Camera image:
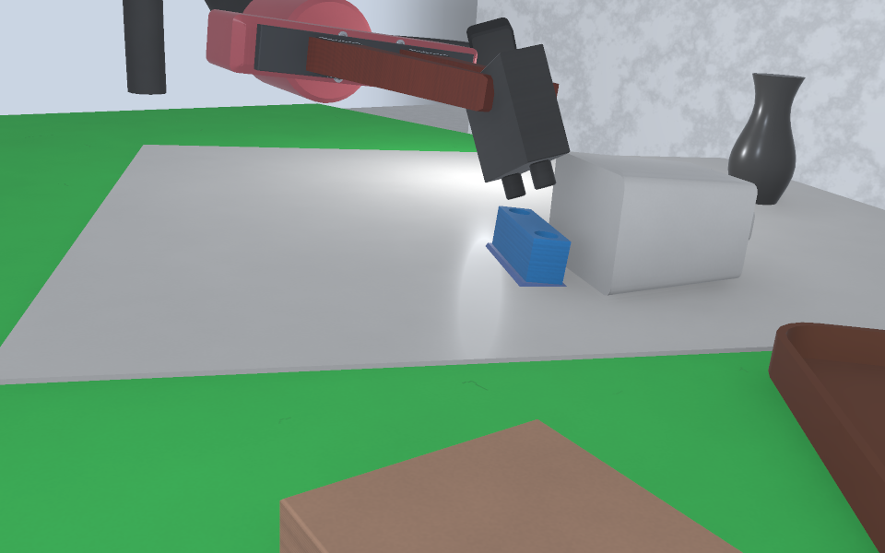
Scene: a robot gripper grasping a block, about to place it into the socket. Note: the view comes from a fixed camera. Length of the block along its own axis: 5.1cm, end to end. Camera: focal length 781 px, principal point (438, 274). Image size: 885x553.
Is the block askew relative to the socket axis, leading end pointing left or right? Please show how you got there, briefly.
Leading end at (530, 192)
50 mm back along its center line: (499, 72)
If it were straight, that would be at (554, 66)
The difference has a component of 53.8 px left
At about 2.54 px/mm, that's 53.8 / 2.54 = 21.2 mm
Its tail end leans asin(21.2 / 50) = 25° that way, so its leading end points right
=> Right

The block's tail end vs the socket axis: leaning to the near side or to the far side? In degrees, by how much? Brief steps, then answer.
If it were straight, the block would be seen about 80° from end-on
It's seen about 92° from end-on
Its tail end leans 92 - 80 = 12° to the far side, so its leading end points to the near side
=> Far side, 12 deg

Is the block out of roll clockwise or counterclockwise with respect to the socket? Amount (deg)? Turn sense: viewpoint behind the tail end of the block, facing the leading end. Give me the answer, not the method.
Counterclockwise, 3 deg

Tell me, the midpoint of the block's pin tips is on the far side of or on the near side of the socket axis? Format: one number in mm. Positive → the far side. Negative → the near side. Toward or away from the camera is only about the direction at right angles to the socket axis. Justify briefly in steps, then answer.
Leading end at (530, 192), socket at (532, 222)
Gap along the axis ≈ 10.5 mm
Pushed straight in, it lands at (525, 217)
Its miss has a component of 3.5 px to the far side
Scale that way ≈ 0.52 px/mm
Offset = 3.5 / 0.52 = 6.7 mm
=> 6.7

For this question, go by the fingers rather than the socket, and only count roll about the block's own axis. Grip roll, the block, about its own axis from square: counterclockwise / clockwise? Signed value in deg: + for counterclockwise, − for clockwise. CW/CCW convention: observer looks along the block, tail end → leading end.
-22
